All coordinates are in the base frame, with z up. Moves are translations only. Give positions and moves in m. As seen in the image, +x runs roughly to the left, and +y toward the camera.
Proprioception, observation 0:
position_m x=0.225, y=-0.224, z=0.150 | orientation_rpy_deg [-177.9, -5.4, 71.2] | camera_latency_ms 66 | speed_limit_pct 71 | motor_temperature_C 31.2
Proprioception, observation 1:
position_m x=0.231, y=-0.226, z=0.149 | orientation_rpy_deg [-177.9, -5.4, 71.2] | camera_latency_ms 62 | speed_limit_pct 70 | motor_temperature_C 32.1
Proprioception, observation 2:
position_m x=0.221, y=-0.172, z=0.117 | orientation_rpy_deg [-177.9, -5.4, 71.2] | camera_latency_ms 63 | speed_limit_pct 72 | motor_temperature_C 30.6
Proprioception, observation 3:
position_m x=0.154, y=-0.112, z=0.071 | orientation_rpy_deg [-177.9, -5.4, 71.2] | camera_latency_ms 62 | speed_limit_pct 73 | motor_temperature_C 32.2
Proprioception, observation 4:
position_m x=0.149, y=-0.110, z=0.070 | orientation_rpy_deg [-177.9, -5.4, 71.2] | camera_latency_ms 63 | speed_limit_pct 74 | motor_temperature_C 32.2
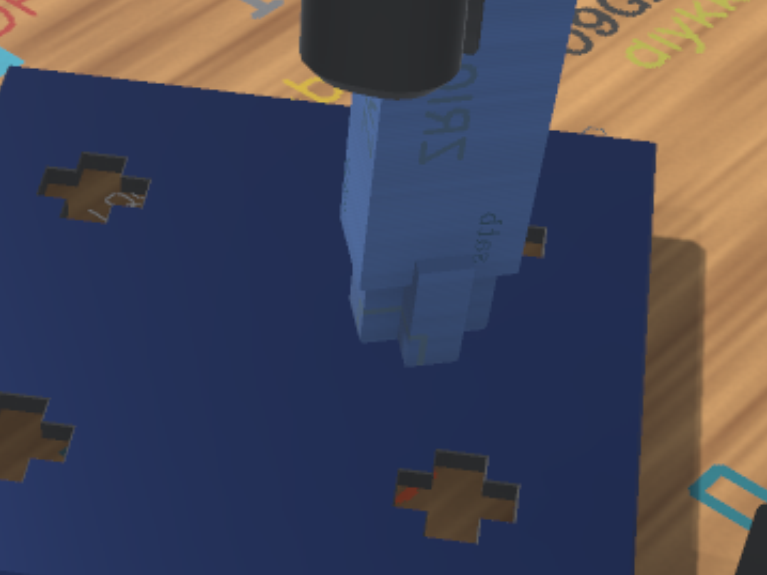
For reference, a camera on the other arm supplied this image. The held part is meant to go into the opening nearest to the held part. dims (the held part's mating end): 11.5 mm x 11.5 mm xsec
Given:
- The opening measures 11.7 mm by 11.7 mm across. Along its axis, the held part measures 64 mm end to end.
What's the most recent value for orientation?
[-177.9, -5.4, 71.2]

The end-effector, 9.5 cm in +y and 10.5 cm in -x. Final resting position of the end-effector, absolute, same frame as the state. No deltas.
x=0.044, y=-0.015, z=0.070

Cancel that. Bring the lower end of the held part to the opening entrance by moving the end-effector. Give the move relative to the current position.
x=-0.006, y=0.001, z=-0.022
